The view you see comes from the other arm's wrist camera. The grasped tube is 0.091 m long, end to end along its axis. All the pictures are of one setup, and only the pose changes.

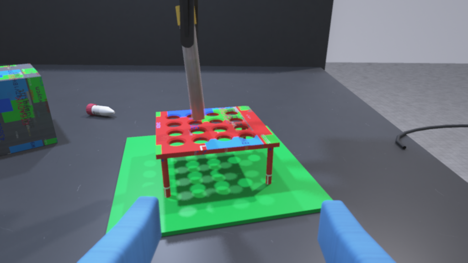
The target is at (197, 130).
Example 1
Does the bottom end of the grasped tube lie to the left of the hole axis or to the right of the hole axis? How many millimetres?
Right, 1.2 mm
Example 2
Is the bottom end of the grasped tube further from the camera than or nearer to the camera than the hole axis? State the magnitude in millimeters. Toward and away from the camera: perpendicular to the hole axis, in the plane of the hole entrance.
Further, 4.5 mm
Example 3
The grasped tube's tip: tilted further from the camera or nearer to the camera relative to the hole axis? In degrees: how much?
Nearer, 7 deg
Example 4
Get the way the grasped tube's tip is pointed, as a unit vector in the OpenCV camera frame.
[0.09, 0.95, 0.29]

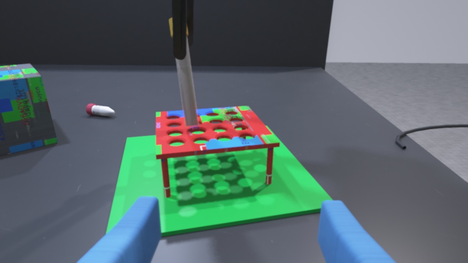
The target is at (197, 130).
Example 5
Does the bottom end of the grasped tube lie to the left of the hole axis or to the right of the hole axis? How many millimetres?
Left, 4.8 mm
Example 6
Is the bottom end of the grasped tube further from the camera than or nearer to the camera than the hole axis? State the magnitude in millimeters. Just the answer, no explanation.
Further, 0.7 mm
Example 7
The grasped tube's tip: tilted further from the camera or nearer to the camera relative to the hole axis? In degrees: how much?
Nearer, 21 deg
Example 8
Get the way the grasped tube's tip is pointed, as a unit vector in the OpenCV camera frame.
[0.13, 0.99, 0.05]

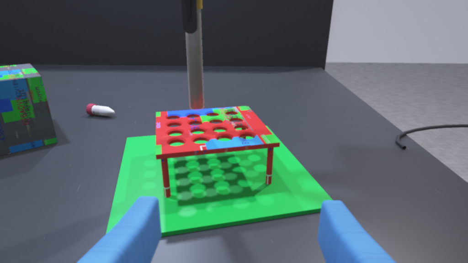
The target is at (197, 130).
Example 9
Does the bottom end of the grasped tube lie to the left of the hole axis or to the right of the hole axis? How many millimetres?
0.0 mm
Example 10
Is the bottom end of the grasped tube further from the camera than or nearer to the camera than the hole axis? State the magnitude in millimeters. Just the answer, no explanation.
0.0 mm
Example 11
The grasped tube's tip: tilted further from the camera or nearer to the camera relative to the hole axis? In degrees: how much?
0 deg
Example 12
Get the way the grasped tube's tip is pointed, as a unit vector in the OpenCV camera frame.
[-0.01, 0.92, 0.40]

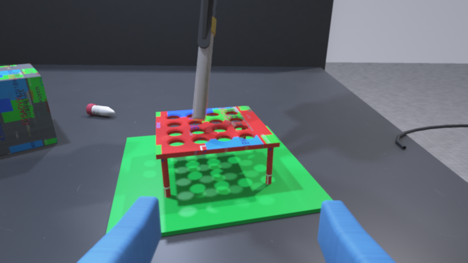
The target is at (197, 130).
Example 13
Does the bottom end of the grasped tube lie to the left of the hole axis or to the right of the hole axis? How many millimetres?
Right, 1.2 mm
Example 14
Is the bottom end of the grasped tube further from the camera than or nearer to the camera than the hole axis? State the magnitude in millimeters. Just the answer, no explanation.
Nearer, 1.9 mm
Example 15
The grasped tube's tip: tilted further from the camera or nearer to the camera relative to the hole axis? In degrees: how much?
Nearer, 31 deg
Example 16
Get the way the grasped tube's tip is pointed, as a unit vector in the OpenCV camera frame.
[-0.07, 0.99, -0.14]

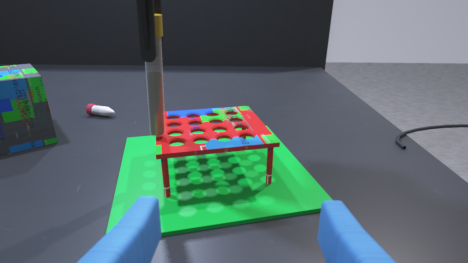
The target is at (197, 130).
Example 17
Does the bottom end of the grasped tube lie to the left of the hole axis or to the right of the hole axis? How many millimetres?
Left, 33.2 mm
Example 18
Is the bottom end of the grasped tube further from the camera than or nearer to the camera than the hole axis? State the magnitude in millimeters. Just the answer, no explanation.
Nearer, 9.1 mm
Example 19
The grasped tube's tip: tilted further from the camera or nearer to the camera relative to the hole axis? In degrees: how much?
Further, 4 deg
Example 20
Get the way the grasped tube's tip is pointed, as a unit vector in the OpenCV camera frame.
[-0.06, 0.89, 0.44]

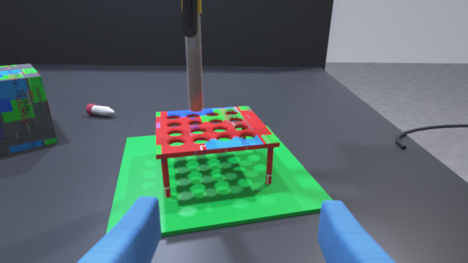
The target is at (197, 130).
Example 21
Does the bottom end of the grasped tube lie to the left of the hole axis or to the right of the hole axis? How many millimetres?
Left, 0.5 mm
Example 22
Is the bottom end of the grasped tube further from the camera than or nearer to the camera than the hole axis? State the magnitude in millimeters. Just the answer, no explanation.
Further, 2.6 mm
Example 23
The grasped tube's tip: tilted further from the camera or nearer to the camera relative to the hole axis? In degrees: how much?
0 deg
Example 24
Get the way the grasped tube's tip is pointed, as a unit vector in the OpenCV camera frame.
[-0.01, 0.92, 0.40]

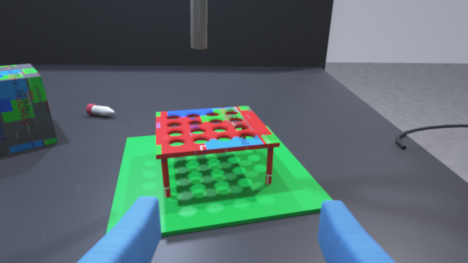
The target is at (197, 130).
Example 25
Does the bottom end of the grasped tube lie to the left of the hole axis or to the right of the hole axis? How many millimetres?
Right, 3.6 mm
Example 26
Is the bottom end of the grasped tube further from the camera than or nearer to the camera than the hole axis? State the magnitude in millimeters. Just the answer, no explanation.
Nearer, 1.4 mm
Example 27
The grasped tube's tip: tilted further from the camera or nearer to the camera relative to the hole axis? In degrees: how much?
Nearer, 1 deg
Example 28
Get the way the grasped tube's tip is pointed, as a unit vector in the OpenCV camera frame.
[-0.04, 0.93, 0.38]
